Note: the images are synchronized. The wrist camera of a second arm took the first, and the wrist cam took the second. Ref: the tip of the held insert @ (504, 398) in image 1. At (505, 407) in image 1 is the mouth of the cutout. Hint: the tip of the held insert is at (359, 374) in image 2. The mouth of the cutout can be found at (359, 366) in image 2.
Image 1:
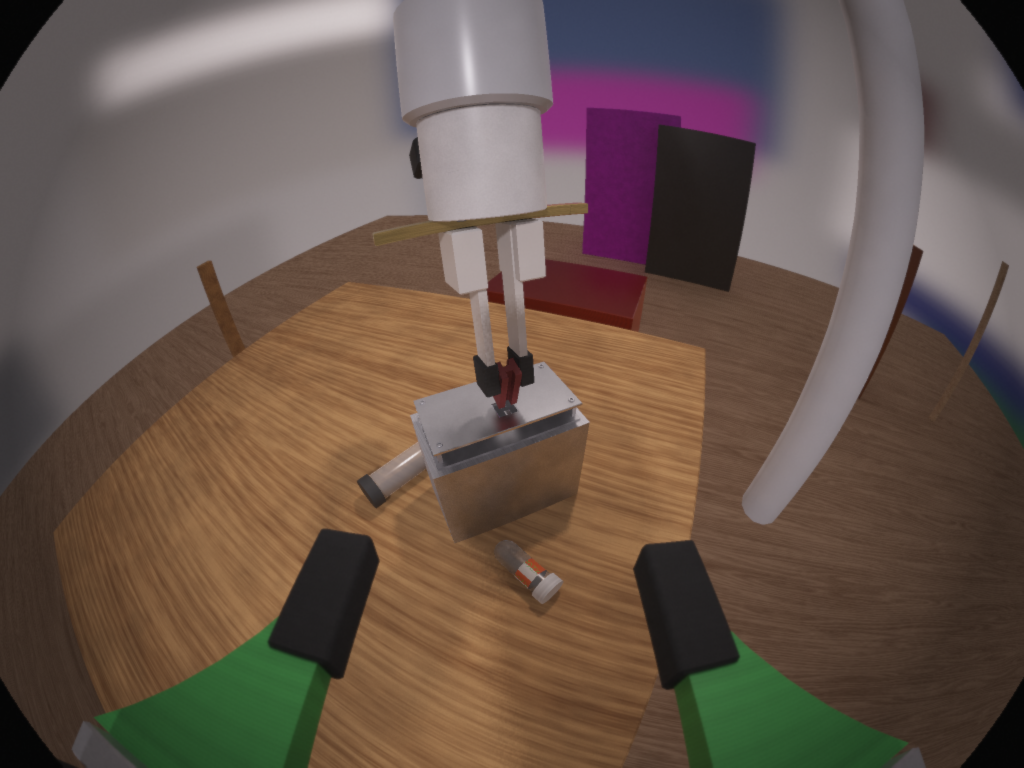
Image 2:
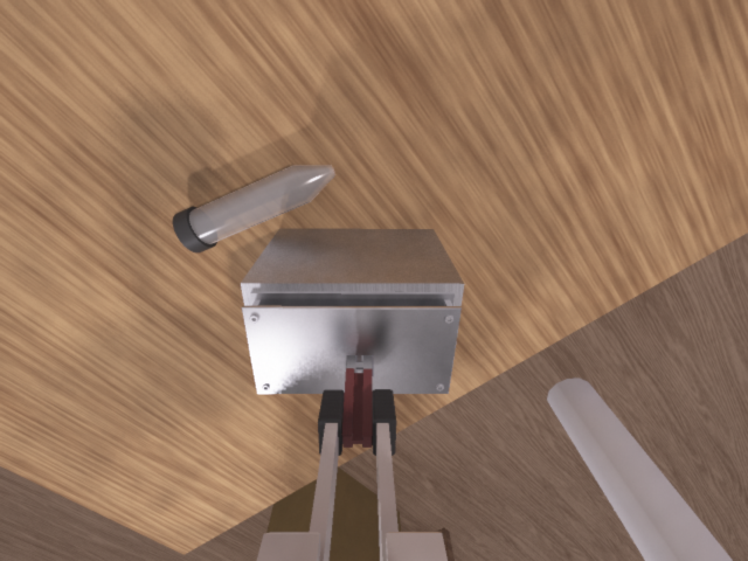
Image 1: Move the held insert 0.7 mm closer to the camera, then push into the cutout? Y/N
No. Tilt the held insert's back end 6 degrees left and 16 degrees farther from the camera, pivoting on its leading end. Then make that move, and push it straight in.
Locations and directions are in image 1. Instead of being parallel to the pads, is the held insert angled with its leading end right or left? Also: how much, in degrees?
0 degrees
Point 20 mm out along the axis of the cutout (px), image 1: (503, 383)
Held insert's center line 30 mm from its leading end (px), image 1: (507, 370)
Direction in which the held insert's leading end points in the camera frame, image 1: [-0.08, 0.58, 0.81]
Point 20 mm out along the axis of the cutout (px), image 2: (358, 395)
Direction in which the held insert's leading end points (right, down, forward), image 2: [0.00, -0.70, 0.72]
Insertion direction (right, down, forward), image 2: [-0.01, -0.45, 0.89]
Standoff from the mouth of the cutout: 7.1 mm
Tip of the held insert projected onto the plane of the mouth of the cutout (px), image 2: (359, 365)
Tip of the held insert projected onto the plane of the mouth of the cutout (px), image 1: (504, 406)
